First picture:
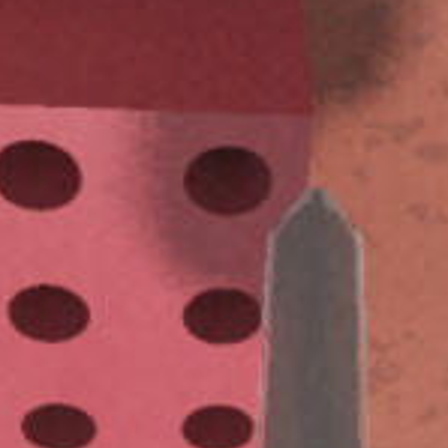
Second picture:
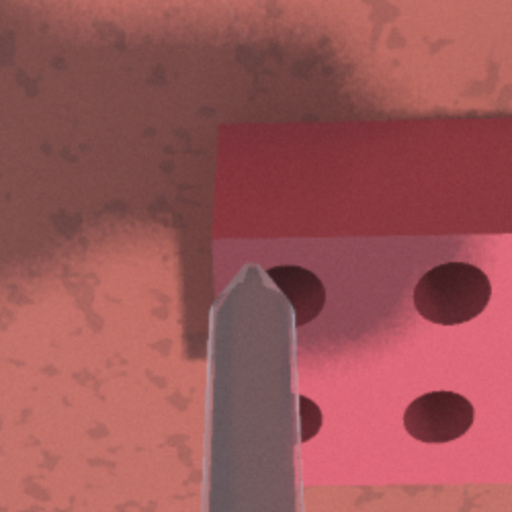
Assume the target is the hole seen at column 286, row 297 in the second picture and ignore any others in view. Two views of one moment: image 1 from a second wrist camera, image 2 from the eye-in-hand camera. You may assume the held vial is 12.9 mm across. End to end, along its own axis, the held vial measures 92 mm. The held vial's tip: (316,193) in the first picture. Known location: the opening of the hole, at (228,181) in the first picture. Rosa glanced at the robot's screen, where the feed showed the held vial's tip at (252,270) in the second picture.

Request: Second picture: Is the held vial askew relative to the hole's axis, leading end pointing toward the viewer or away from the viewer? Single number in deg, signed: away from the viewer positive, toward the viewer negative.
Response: -4
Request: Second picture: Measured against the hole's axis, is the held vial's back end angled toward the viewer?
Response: No
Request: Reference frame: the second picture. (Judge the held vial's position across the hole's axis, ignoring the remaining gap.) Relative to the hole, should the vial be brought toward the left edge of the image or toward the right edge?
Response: It should be brought toward the right edge.
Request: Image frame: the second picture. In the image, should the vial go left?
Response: No
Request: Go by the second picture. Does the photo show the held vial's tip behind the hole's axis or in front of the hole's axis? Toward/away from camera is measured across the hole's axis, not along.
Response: In front
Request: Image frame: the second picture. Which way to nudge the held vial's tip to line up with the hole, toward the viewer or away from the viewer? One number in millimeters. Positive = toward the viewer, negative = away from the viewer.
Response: -12
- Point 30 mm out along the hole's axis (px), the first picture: (229,317)
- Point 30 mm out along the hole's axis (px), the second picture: (291,412)
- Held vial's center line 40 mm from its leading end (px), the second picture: (252,458)
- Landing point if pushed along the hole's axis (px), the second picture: (252,237)
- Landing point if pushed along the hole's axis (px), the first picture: (312,153)
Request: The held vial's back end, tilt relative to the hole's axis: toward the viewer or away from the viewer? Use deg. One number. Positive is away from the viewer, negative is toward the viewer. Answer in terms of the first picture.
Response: 0
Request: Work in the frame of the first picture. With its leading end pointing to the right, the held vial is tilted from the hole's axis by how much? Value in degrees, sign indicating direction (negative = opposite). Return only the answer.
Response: 4
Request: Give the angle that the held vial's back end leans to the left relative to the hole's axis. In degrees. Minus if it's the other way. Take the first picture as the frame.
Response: 4
